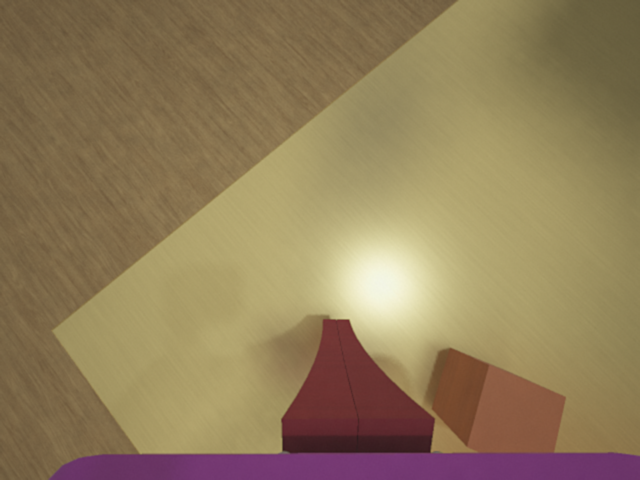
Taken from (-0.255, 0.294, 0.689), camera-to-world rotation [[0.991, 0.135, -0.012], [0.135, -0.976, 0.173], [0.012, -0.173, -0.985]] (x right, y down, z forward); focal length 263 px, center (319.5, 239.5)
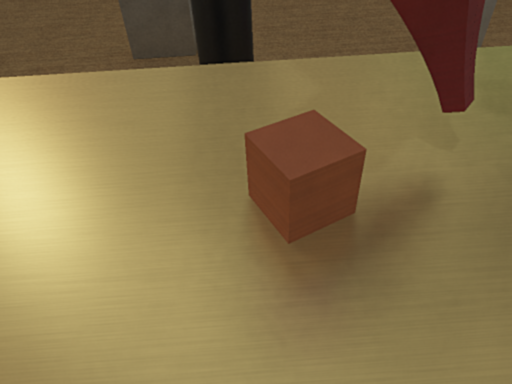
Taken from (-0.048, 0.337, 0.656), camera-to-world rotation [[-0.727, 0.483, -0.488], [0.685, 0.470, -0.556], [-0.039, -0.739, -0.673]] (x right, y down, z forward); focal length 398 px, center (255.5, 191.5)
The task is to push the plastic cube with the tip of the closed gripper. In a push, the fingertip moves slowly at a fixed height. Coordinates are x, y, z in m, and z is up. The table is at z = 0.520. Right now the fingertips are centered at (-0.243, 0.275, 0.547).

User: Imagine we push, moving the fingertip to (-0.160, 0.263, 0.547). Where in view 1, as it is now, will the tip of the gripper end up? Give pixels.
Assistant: (495, 374)

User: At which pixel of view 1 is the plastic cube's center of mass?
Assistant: (490, 403)

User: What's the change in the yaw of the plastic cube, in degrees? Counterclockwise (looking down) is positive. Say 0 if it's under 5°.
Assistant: -26

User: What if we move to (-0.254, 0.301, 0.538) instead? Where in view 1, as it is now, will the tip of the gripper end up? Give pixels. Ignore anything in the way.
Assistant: (320, 274)
